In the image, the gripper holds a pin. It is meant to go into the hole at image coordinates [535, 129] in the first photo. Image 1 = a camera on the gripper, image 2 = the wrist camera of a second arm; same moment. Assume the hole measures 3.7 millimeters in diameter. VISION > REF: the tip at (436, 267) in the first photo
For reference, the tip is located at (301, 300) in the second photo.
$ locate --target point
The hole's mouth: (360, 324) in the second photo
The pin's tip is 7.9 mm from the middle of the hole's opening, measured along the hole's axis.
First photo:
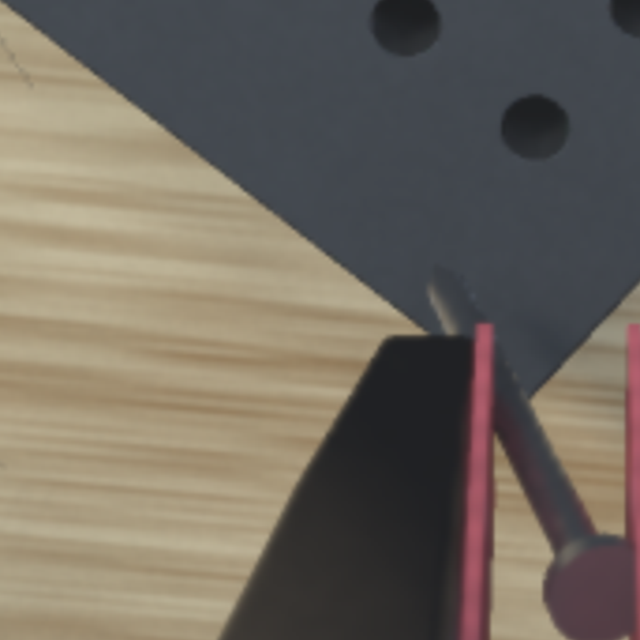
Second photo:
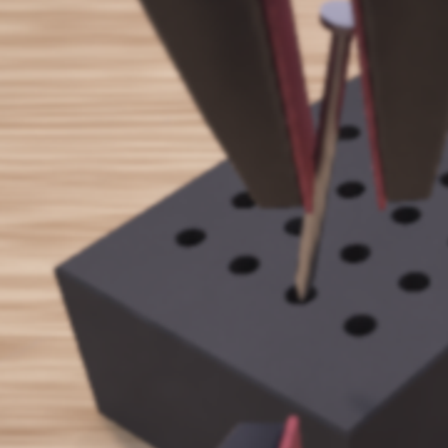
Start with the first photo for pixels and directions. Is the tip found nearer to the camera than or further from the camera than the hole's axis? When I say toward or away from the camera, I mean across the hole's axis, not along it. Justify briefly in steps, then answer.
The first photo: tip at (436, 267), hole at (535, 129)
The second photo: tip at (301, 300), hole at (360, 324)
Let g be the gap along the axis, d the offset away from the first photo's camera, and s the offset to the right in the first photo
s ≈ -4.7 mm
In the first photo it looks 7.2 mm out along the axis: 0.33 g + 0.94 d + 0.05 s = 7.2
In the second photo it looks 3.3 mm out along the axis: 0.76 g - 0.64 d - 0.13 s = 3.3
Solving: g = 7.9 mm, d = 5.1 mm
Answer: Further

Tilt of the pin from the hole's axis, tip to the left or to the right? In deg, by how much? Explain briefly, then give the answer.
Tip at (436, 267)
30 mm back along its center line: (578, 549)
If it were straight, that would be at (402, 552)
The difference has a component of 175.9 px to the right
At about 24.41 px/mm, that's 175.9 / 24.41 = 7.2 mm
Its back end leans asin(7.2 / 30) = 14° that way, so its tip points to the left
Answer: 14° left
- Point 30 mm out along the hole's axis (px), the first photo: (529, 363)
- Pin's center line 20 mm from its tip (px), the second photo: (325, 142)
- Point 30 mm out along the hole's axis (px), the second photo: (328, 89)
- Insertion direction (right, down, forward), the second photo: [0.02, 0.76, 0.64]
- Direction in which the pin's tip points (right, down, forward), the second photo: [-0.22, 0.75, 0.63]
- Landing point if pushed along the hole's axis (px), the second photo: (311, 356)
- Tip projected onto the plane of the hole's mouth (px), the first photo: (442, 211)
